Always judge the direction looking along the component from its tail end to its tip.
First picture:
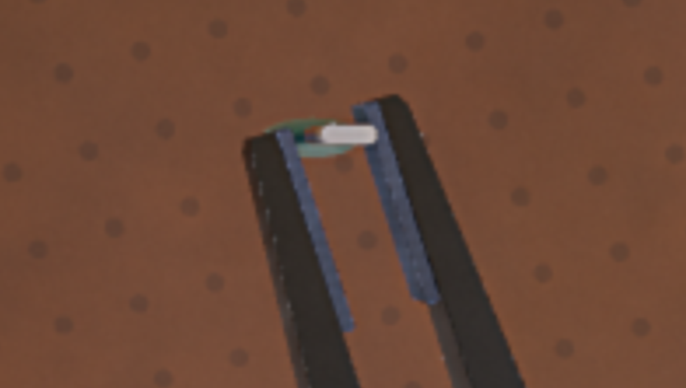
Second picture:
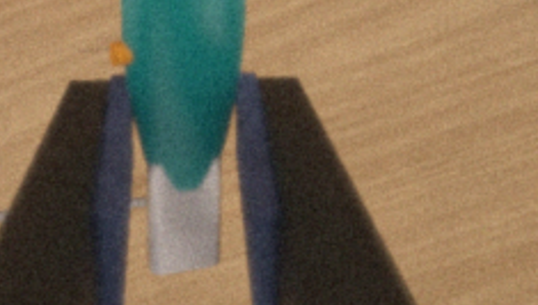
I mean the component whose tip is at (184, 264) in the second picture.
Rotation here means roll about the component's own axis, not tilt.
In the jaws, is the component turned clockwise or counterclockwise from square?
Counterclockwise
